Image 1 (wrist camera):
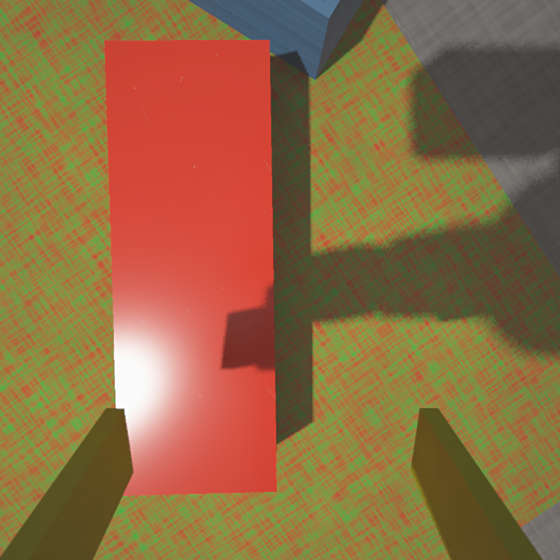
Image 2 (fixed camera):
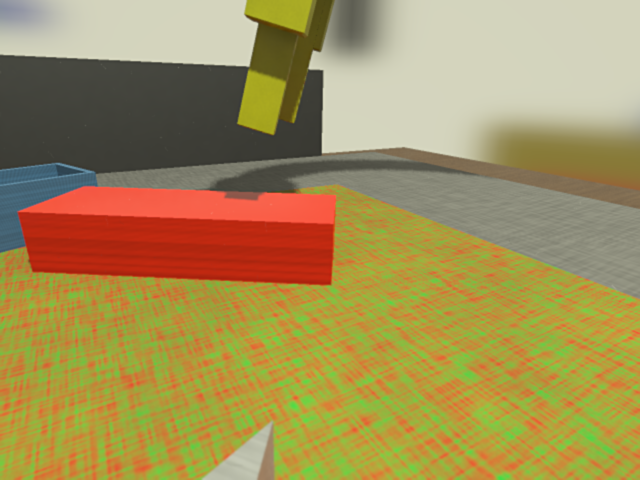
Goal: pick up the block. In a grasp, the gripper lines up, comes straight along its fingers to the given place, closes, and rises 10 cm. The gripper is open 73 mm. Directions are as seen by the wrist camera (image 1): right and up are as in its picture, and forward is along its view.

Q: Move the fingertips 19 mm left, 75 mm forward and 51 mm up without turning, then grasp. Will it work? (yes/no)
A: no
